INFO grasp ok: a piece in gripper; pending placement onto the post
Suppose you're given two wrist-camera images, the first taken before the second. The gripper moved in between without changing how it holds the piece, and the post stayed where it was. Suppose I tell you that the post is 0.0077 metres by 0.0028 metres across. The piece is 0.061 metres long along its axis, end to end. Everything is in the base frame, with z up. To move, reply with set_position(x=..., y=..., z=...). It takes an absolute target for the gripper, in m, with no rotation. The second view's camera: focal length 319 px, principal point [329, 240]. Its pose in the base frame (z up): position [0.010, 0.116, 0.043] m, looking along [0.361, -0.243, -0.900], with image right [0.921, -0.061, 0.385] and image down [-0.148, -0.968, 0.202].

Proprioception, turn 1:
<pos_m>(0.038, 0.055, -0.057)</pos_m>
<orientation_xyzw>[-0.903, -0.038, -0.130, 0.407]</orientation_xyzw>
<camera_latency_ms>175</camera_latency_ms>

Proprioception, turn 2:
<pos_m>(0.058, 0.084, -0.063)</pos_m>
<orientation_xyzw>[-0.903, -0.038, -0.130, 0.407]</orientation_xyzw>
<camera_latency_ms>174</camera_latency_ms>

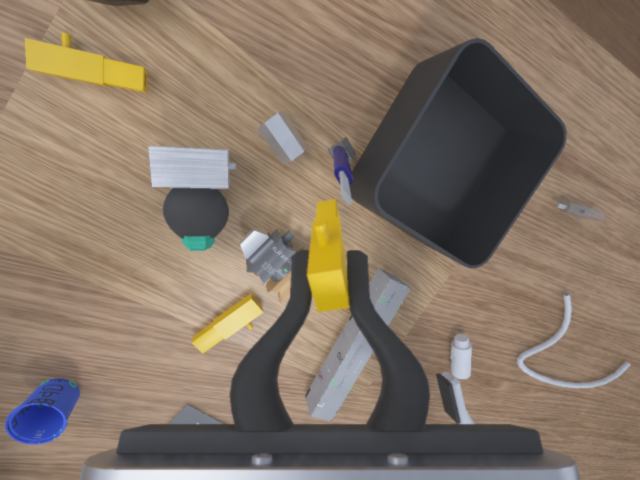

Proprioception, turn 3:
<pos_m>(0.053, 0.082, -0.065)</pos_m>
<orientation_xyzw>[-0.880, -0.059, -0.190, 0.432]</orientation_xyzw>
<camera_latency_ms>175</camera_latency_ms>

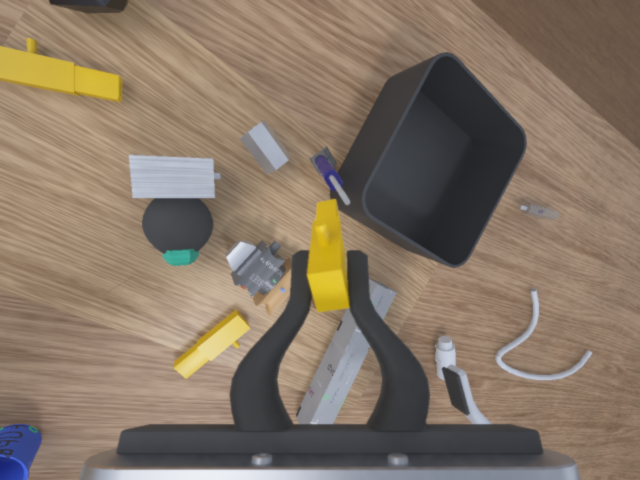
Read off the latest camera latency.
175 ms

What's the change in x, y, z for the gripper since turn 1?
(0.015, 0.027, -0.008)
